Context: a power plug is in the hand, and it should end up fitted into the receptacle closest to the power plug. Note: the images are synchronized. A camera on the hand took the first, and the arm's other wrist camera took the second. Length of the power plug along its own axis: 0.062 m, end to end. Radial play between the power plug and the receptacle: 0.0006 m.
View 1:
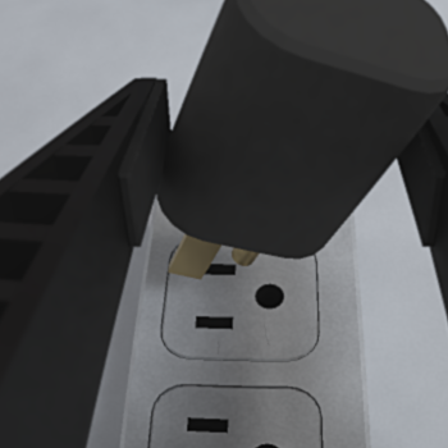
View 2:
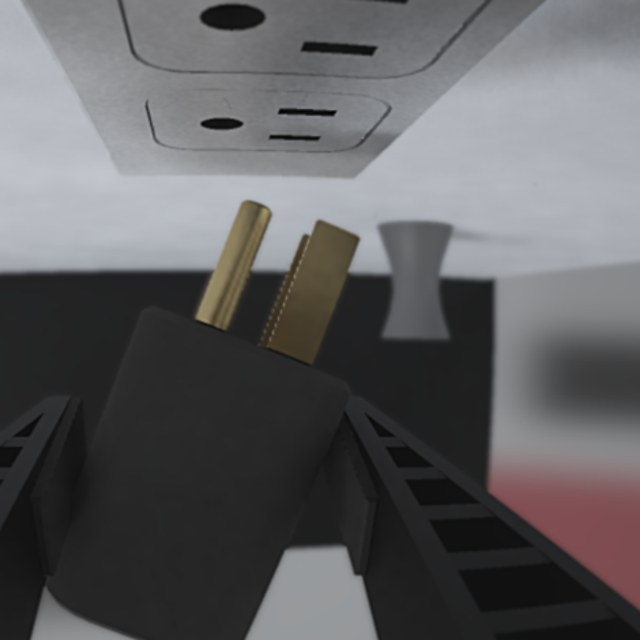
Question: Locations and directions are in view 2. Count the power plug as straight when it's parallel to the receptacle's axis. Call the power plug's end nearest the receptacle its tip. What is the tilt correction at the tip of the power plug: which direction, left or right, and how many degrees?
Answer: Left, 21°

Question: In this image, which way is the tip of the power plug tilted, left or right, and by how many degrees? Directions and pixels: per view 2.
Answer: Right, 21 degrees

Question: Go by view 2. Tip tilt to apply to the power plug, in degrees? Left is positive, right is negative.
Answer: +21°

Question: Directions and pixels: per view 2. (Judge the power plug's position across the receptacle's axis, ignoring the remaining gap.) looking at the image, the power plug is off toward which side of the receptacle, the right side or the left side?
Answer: the right side

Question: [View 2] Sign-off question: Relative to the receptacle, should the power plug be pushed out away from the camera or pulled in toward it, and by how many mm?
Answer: In toward the camera, 3.2 mm

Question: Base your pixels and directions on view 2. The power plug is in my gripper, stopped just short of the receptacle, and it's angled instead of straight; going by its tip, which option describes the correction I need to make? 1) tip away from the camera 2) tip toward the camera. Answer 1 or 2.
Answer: 2

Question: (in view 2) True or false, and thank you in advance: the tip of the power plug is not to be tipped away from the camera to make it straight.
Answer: True

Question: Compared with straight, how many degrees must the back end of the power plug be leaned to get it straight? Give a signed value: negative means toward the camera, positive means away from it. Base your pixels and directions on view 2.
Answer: +4°
